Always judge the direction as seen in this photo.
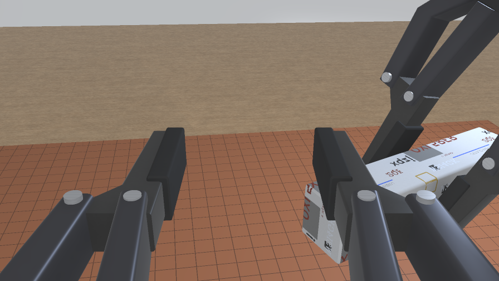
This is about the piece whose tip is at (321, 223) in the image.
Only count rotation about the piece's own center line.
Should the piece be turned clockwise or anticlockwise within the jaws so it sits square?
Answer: Clockwise
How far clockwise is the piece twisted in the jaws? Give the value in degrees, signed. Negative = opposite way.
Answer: -17
